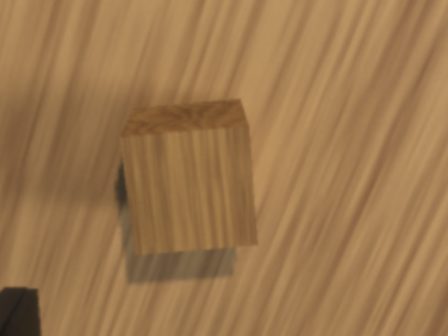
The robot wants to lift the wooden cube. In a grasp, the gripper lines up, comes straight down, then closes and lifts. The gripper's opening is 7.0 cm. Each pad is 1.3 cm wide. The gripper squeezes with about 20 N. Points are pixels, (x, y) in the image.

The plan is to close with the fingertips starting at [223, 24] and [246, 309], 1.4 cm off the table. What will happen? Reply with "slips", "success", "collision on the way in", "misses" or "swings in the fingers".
success
